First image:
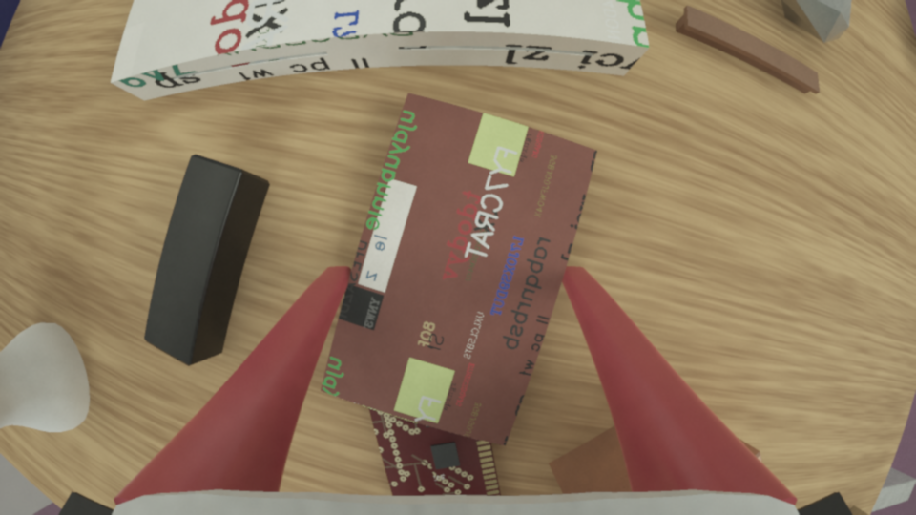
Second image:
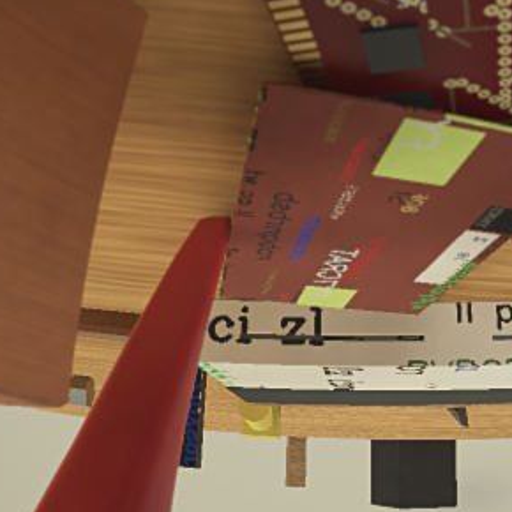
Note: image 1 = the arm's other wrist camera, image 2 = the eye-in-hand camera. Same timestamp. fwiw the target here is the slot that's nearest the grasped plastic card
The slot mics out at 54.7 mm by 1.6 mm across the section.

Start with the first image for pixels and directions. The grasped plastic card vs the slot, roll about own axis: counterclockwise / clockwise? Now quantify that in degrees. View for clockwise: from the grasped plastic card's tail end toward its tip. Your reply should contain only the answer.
0 degrees
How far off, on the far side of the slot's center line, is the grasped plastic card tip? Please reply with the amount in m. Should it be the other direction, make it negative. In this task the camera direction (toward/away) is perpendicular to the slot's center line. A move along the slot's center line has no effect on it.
0.0041
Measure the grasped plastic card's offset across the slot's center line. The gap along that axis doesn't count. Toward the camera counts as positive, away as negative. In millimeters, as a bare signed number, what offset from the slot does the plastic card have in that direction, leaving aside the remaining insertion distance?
-4.1
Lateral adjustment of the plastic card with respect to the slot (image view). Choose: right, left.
Left
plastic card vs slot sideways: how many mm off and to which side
0.9 mm, right
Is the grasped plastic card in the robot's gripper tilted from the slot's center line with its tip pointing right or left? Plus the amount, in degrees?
17 degrees right
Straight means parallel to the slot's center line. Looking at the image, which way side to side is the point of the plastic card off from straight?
Right
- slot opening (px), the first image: (498, 48)
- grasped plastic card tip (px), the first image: (503, 119)
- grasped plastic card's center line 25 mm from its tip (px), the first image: (477, 206)
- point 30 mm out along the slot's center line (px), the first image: (501, 150)
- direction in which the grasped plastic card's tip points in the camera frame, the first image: [0.29, -0.96, -0.01]
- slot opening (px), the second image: (331, 337)
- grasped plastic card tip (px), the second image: (321, 304)
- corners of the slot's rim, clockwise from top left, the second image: (242, 333), (421, 335), (422, 340), (241, 338)
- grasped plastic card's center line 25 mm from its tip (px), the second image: (345, 271)
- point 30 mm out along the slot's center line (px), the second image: (323, 308)
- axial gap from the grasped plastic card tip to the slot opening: 0.0200 m
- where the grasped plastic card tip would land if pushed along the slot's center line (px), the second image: (326, 324)
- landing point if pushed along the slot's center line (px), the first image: (501, 55)
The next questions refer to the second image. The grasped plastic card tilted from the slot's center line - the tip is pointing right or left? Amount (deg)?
17 degrees left
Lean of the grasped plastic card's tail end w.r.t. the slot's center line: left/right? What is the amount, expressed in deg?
17 degrees right
